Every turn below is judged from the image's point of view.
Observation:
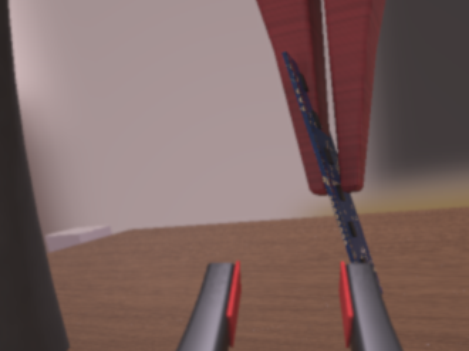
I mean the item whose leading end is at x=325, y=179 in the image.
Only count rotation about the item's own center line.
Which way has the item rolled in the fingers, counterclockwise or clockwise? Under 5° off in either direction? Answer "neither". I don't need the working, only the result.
Counterclockwise
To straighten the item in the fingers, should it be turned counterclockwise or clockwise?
Clockwise
